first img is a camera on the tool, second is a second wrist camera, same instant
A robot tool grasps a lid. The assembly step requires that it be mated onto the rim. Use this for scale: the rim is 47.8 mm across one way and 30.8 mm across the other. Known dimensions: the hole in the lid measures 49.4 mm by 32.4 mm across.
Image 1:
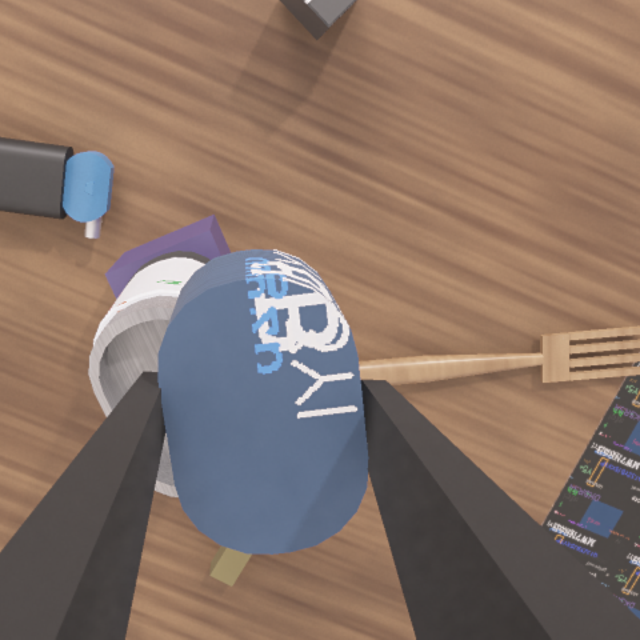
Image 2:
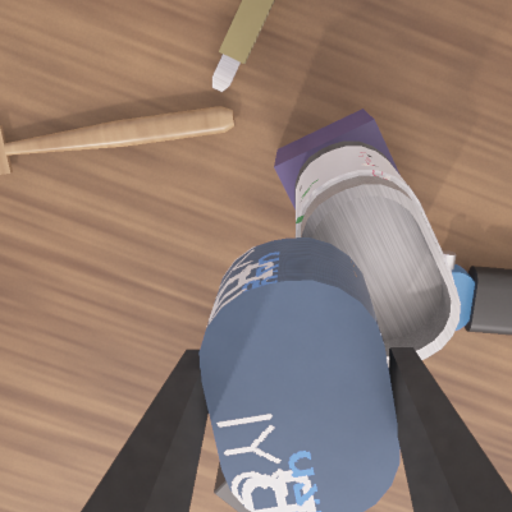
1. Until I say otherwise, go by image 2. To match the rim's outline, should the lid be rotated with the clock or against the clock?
against

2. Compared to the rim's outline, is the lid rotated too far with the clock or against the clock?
with
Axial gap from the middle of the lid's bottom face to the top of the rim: 7.7 mm
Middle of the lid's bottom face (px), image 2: x=300, y=344

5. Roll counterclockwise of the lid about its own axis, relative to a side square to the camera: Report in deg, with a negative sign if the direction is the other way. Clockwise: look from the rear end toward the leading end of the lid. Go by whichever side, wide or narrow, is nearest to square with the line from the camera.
+9
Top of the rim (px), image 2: x=381, y=278
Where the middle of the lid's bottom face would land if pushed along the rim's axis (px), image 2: x=300, y=329
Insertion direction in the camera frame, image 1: [0.00, -0.17, 0.98]

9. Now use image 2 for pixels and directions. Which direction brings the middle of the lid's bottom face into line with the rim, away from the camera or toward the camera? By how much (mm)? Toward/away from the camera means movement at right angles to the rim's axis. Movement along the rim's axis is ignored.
Toward, 9.7 mm

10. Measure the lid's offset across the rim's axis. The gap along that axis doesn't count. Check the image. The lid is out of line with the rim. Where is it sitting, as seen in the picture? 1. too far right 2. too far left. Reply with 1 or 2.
2

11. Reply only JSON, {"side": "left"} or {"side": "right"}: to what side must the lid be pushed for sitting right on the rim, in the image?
{"side": "right"}
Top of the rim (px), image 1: x=172, y=405
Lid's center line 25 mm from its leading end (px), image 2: x=301, y=404
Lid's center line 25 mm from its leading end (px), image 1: x=264, y=418
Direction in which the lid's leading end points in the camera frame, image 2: [0.00, -0.20, 0.98]

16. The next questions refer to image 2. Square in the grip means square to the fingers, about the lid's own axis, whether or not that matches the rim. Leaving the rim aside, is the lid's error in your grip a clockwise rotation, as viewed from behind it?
No

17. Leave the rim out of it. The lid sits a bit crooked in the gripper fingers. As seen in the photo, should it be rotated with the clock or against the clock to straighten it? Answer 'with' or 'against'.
with

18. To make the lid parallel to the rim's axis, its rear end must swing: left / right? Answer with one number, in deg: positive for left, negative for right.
0

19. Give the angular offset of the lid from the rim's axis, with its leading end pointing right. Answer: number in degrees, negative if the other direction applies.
0
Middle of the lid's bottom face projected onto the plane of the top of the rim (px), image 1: x=259, y=354
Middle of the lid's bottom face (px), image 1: x=260, y=367
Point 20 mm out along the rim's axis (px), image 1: x=162, y=447
